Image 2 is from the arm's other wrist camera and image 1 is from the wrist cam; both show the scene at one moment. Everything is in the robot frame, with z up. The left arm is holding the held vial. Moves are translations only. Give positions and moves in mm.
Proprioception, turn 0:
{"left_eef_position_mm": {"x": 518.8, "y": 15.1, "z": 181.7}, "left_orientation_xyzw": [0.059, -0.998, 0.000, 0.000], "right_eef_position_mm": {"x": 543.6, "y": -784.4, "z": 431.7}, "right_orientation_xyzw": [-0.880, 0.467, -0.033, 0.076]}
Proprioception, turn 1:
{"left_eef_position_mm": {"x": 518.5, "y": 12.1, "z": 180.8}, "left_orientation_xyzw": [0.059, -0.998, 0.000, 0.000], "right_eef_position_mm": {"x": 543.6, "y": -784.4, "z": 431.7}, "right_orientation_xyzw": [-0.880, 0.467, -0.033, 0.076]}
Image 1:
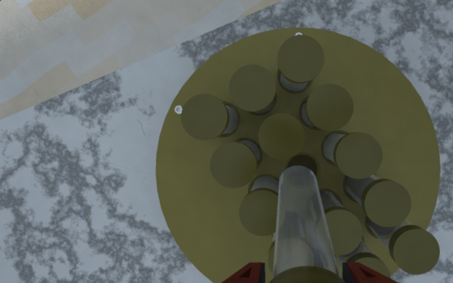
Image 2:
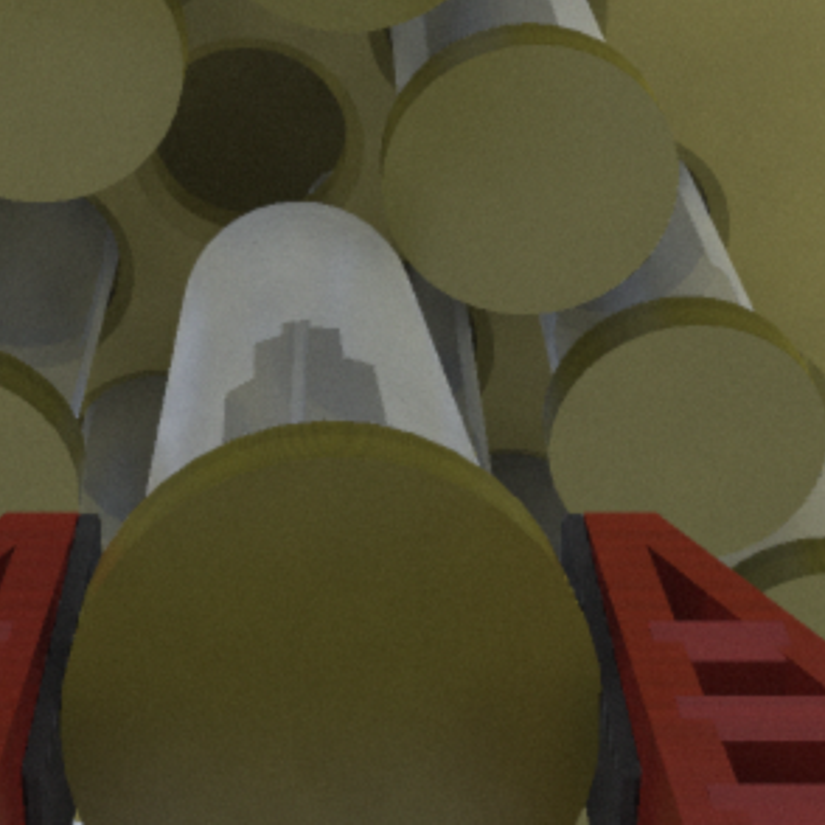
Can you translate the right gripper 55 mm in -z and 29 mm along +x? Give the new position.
{"x": 572.6, "y": -784.4, "z": 376.7}

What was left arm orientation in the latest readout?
[0.059, -0.998, 0.000, 0.000]
